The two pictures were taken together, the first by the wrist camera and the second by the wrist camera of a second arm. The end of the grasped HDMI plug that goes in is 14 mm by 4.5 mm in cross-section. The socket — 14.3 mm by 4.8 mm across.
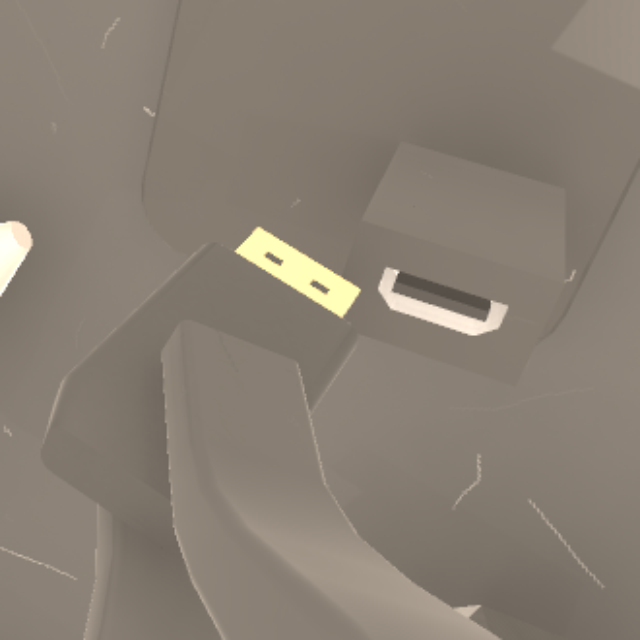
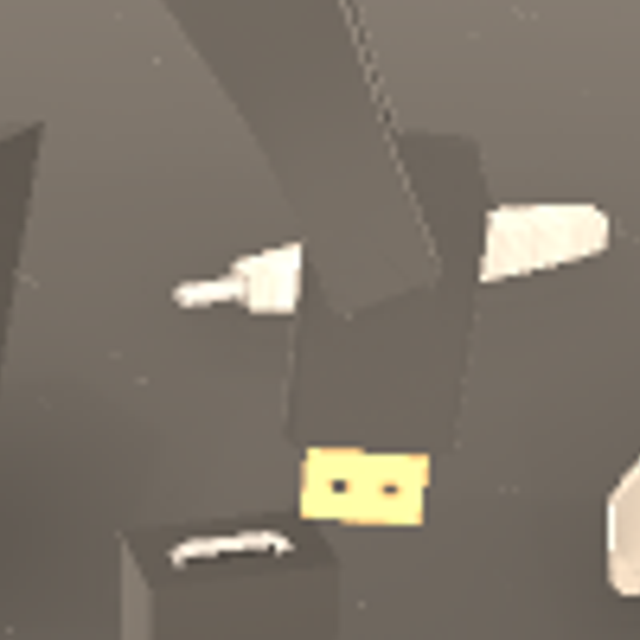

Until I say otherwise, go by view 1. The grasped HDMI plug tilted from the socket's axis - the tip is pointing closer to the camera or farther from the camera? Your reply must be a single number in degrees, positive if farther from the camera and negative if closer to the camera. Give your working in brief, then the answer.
Tip at (301, 271)
30 mm back along its center line: (190, 403)
If it were straight, that would be at (234, 386)
The difference has a component of 34.9 px farther from the camera
At about 8.84 px/mm, that's 34.9 / 8.84 = 3.9 mm
Its tail end leans asin(3.9 / 30) = 7° that way, so its tip points closer to the camera
=> -7

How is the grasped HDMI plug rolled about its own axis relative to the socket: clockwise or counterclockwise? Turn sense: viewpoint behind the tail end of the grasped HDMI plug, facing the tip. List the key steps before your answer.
Across its tip, its midline runs from (252, 241) to (352, 302)
Matched to the socket, that would run from (248, 250) to (357, 293)
So it's rolled about 11° clockwise
=> Clockwise

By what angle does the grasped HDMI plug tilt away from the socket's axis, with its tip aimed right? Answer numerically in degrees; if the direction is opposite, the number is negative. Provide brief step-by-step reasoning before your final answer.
Tip at (301, 271)
30 mm back along its center line: (190, 403)
If it were straight, that would be at (234, 386)
The difference has a component of 37.4 px left
At about 10.39 px/mm, that's 37.4 / 10.39 = 3.6 mm
Its tail end leans asin(3.6 / 30) = 7° that way, so its tip points right
=> 7
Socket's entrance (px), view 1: (439, 304)
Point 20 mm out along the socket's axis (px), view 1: (418, 381)
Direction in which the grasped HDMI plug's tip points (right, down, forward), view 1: [0.50, -0.53, 0.69]
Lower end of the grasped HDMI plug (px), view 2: (358, 515)
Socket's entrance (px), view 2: (229, 547)
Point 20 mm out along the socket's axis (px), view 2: (232, 393)
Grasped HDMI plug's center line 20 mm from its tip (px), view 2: (379, 352)
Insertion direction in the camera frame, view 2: [-0.04, 0.80, 0.60]
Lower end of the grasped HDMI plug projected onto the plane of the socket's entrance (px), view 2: (357, 528)
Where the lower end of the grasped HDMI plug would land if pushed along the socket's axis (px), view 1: (305, 266)

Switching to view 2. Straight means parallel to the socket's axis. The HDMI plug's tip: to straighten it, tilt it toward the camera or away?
Away, by 9°.

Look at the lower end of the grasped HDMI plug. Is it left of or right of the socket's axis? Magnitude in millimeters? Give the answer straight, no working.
15.1 mm right

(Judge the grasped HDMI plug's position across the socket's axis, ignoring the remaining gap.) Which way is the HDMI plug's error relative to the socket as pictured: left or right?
Right
